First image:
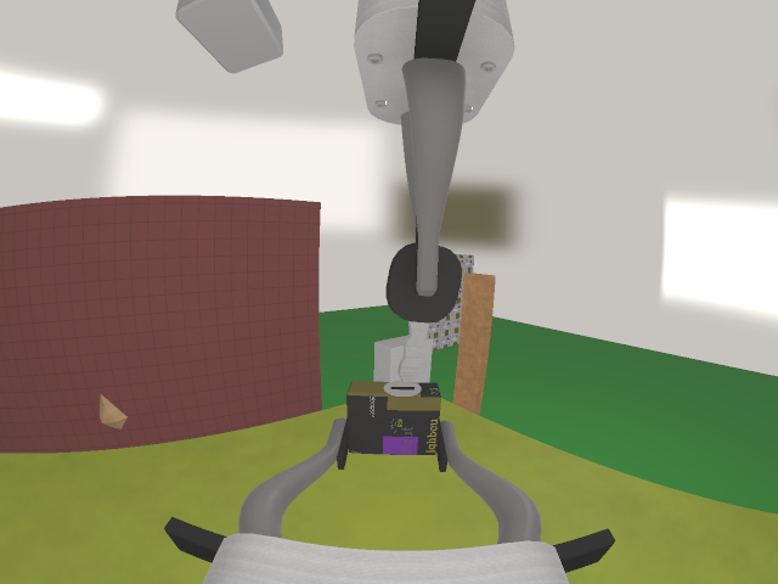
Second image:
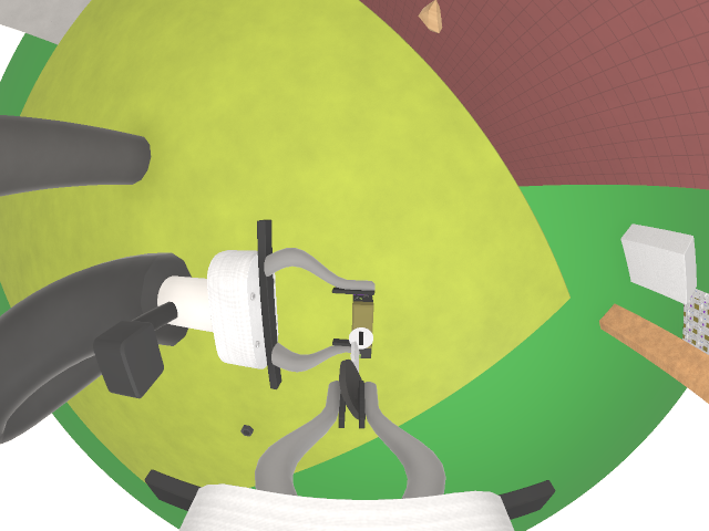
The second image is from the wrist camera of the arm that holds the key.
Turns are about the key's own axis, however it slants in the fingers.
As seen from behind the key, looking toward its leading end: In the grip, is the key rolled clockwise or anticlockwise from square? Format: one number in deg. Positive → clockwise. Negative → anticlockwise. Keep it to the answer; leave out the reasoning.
-23
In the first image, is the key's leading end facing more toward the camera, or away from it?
away
